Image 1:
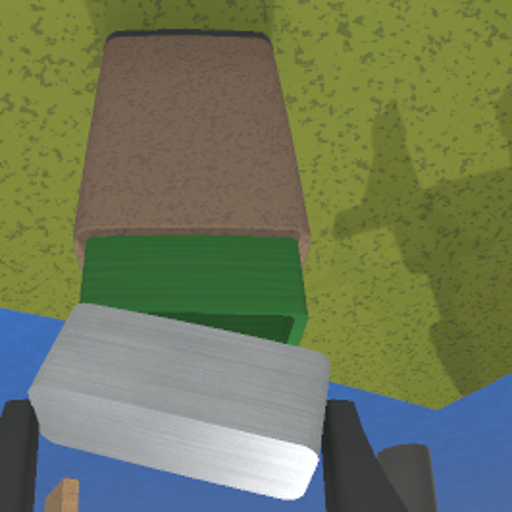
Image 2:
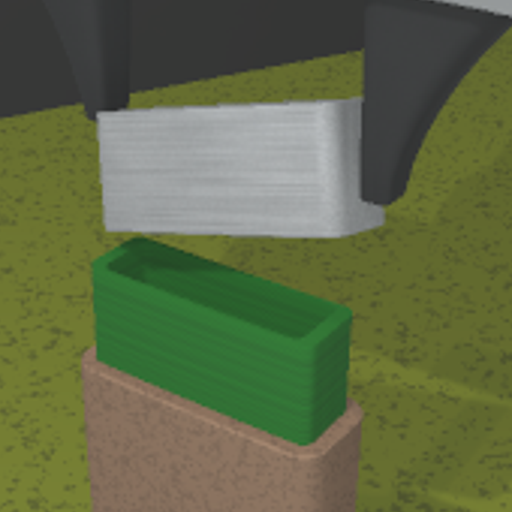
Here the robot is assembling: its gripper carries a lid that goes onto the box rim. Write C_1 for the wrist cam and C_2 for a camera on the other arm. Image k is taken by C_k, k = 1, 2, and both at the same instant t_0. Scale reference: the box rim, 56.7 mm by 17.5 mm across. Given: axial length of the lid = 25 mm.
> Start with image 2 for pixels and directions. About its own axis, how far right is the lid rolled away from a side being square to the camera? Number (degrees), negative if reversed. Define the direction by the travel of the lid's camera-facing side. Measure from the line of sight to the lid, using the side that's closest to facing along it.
-36

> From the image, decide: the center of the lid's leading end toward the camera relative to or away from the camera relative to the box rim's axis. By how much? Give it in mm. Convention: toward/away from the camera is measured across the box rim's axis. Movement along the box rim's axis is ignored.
away, 5.4 mm

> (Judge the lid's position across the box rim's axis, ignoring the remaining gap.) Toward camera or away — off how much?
5.4 mm away from the camera.

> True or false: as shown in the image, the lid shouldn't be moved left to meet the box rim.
False

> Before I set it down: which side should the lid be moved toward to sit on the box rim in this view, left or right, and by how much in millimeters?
Left, 4.4 millimeters

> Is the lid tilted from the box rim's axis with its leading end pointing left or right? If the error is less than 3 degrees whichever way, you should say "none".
right

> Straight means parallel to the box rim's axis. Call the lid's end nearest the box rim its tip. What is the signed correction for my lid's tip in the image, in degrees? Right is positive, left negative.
-4°

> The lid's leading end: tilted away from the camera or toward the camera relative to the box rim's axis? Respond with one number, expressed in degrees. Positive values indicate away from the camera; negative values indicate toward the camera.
-20

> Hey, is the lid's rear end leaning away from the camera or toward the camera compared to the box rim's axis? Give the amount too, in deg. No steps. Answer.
away, 20 degrees

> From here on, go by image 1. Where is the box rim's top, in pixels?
x=193, y=330

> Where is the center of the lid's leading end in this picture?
x=196, y=356

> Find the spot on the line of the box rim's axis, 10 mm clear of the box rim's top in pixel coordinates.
x=193, y=365

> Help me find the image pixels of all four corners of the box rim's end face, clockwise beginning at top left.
x=76, y=313, x=310, y=313, x=297, y=349, x=86, y=348

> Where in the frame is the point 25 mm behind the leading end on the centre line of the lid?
x=167, y=443

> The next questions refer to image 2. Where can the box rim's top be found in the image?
x=217, y=287

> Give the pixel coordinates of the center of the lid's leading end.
x=239, y=227

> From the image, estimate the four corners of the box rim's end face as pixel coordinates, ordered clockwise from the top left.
x=86, y=264, x=137, y=234, x=357, y=310, x=311, y=348

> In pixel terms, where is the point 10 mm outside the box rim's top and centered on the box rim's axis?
x=217, y=244

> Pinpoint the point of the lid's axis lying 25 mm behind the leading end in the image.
x=231, y=107

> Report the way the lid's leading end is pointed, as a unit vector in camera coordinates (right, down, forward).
[0.06, 1.00, 0.04]

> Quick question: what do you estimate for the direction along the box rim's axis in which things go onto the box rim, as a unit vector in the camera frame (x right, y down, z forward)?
[-0.03, 0.93, 0.37]

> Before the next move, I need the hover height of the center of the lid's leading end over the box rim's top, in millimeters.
11.2 mm

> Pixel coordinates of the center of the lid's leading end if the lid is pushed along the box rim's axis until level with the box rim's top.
x=238, y=274

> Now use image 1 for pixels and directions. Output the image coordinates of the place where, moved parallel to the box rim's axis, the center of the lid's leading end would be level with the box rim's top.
x=196, y=315

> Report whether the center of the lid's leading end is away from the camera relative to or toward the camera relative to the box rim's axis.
toward

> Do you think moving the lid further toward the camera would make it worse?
Yes
